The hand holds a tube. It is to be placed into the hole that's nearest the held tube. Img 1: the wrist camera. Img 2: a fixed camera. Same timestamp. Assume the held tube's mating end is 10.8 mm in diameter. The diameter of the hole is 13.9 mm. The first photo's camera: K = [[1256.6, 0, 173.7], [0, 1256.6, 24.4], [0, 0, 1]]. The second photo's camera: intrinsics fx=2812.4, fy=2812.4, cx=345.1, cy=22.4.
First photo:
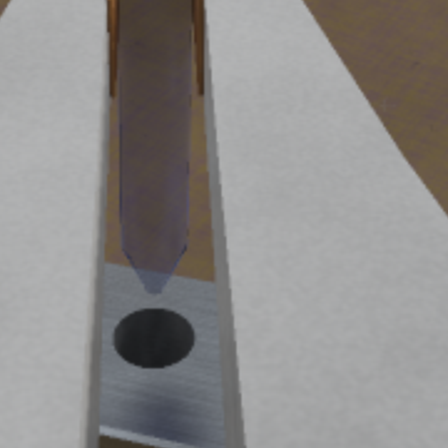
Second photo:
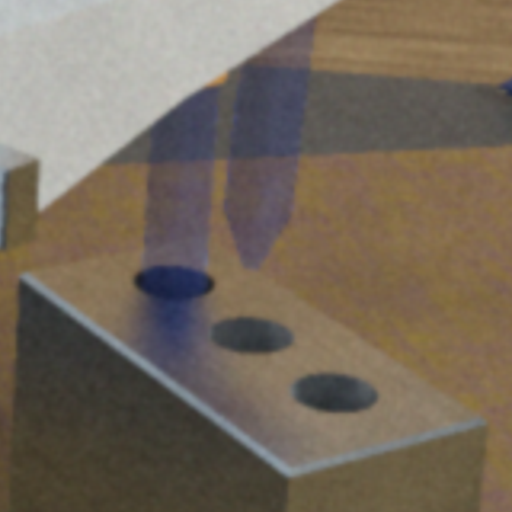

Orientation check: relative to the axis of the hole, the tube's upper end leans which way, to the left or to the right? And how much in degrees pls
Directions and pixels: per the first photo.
Right, 1°

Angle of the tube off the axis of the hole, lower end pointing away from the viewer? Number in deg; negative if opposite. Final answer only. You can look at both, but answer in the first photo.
-3

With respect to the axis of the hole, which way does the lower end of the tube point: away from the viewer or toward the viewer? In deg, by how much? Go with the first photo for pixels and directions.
Toward, 3°

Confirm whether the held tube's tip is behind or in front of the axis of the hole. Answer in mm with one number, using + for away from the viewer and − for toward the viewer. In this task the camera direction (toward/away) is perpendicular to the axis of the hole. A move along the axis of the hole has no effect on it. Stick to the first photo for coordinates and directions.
-1.5

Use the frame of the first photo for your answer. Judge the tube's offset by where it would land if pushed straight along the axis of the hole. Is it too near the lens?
Yes

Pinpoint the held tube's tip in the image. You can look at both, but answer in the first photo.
(154, 289)

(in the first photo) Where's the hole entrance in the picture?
(153, 337)

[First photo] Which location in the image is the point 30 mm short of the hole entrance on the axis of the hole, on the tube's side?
(151, 199)

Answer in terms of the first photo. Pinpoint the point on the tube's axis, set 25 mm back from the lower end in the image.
(154, 162)

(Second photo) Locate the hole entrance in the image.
(250, 335)

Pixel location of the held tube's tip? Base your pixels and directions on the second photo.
(250, 266)

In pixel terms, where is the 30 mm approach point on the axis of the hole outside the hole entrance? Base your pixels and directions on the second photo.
(263, 162)

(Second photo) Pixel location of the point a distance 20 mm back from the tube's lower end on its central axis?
(265, 148)

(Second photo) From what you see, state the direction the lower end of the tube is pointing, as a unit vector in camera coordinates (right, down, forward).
[-0.12, 0.95, 0.29]

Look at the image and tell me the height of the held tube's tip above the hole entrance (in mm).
12.5 mm

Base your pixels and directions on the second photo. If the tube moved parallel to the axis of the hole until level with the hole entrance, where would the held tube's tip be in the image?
(245, 338)

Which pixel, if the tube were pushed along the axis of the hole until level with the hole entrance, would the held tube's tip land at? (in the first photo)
(155, 344)

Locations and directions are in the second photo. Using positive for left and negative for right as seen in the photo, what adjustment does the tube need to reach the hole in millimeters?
-0.8 mm

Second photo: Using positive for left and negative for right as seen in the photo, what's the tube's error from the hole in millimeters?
+0.8 mm

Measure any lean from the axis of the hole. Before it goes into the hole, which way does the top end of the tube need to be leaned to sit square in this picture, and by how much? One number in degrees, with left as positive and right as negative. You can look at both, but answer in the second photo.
2°

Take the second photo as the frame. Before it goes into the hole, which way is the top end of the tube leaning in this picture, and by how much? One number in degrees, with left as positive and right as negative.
-2°

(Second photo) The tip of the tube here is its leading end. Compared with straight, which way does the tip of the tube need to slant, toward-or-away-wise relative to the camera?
Away from the camera
